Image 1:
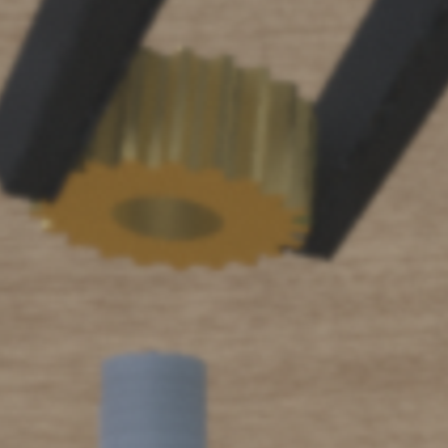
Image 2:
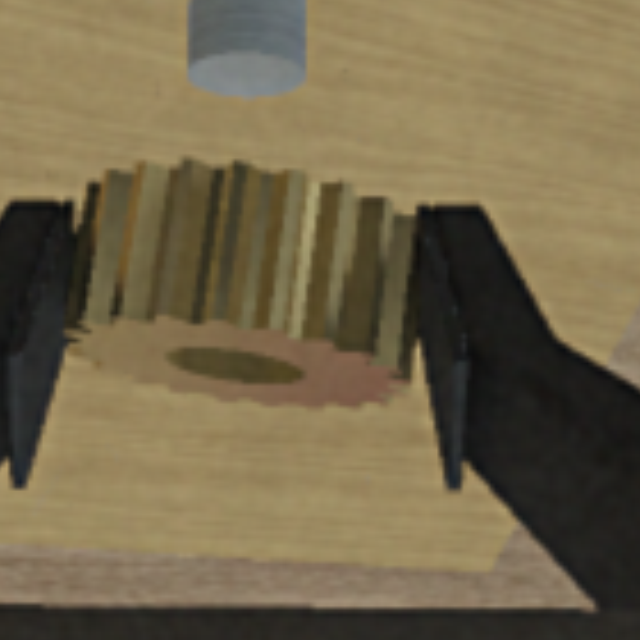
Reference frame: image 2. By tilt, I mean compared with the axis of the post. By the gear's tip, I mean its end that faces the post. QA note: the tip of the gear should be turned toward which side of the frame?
Left

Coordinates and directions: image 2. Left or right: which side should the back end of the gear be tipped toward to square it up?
Right

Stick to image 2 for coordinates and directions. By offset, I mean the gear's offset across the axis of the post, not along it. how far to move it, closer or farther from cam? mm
farther, 3.8 mm

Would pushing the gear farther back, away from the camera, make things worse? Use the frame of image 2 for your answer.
No

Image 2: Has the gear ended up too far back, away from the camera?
No

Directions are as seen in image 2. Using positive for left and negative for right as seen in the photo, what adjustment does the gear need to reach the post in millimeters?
+0.9 mm

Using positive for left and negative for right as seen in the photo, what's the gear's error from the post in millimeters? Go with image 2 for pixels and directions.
-0.9 mm

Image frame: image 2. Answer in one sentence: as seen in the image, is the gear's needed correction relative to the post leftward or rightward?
Its needed correction is leftward.
